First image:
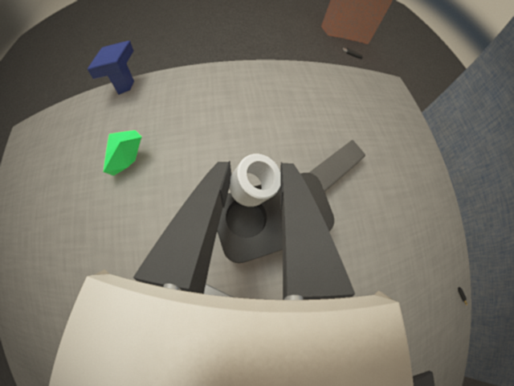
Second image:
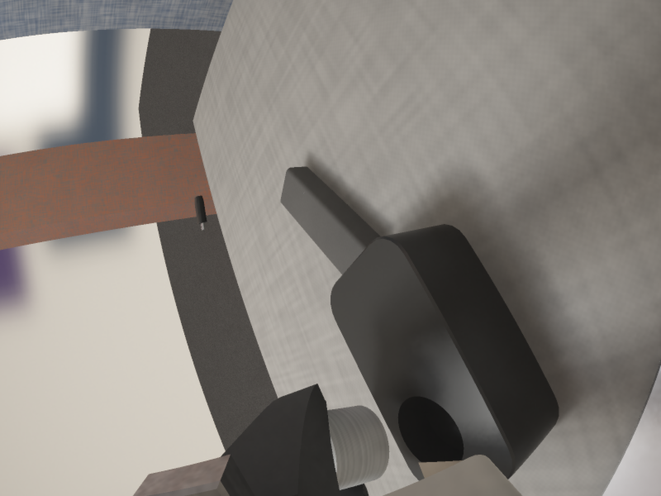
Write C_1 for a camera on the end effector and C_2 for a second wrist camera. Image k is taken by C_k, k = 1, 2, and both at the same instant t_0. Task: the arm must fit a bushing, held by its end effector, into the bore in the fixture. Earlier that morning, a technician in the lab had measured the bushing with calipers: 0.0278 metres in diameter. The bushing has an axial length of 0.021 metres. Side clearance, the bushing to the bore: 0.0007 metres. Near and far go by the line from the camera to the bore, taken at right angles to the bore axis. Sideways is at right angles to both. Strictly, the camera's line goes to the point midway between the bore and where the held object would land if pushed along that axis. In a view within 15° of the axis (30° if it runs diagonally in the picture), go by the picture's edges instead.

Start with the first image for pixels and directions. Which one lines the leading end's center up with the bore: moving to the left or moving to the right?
left
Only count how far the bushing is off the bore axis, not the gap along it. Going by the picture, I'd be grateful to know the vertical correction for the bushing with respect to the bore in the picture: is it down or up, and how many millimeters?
Down, 18.3 mm
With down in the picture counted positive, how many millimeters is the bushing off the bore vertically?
-18.3 mm
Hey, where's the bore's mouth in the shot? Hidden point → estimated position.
[246, 217]
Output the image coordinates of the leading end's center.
[249, 185]
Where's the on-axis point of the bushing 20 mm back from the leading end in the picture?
[260, 175]
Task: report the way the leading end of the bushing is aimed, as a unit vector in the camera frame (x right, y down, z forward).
[-0.37, 0.27, 0.89]
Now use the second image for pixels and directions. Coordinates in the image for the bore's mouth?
[428, 435]
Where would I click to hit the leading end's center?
[363, 443]
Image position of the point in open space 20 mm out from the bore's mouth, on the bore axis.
[384, 464]
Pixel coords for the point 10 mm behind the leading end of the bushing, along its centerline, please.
[339, 448]
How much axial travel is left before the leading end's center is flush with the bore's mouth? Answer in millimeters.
13.9 mm
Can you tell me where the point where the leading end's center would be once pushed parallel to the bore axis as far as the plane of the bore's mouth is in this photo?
[392, 426]
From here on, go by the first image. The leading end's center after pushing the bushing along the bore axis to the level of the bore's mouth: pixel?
[247, 192]
